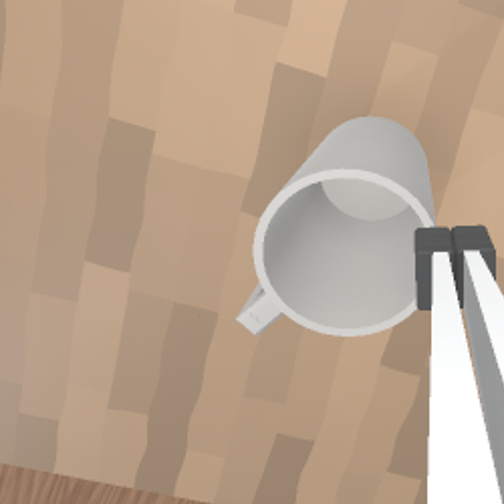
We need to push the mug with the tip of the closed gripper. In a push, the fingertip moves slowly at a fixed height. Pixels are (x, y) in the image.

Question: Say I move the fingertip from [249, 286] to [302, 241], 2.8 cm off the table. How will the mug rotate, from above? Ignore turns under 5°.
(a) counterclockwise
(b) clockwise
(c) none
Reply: c
